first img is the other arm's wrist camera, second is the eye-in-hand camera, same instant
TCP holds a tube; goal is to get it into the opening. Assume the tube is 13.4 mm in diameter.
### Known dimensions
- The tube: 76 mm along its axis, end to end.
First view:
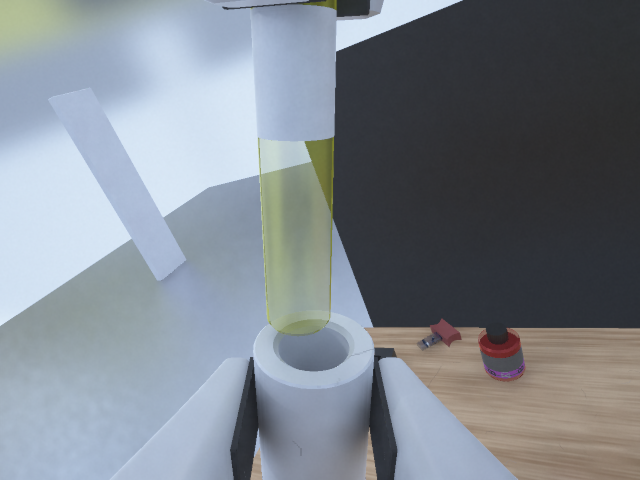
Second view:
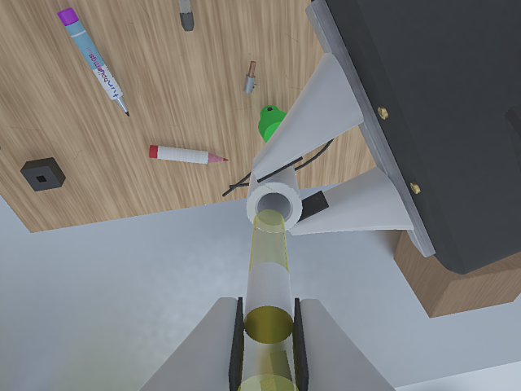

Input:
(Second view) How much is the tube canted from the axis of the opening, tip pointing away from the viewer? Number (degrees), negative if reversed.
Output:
0
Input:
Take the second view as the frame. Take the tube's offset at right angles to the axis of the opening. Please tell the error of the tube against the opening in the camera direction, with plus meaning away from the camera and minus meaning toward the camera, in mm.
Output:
+4.9 mm
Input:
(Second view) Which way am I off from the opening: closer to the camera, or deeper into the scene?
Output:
Deeper into the scene.
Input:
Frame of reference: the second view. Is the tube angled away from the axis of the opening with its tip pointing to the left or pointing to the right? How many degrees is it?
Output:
0°
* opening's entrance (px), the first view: [313, 342]
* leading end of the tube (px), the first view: [298, 318]
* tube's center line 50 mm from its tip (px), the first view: [294, 60]
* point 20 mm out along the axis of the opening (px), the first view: [313, 253]
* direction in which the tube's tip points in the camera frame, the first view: [0.00, 0.93, 0.37]
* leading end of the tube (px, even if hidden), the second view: [268, 221]
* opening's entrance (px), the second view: [273, 208]
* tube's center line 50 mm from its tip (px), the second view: [268, 306]
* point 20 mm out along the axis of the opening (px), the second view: [274, 232]
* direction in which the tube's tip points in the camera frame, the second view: [0.04, -0.39, 0.92]
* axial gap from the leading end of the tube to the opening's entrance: 2.9 mm
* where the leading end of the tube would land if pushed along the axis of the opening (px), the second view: [268, 218]
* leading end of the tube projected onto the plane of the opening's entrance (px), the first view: [299, 329]
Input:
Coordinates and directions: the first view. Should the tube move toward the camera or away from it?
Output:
toward
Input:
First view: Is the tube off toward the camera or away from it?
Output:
away
